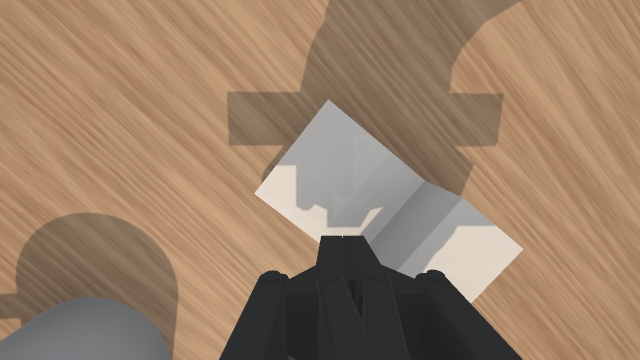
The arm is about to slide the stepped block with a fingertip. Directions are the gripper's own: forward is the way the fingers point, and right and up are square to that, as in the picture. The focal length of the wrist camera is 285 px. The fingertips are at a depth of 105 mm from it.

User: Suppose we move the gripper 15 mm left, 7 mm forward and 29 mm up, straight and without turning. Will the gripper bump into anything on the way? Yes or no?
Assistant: No
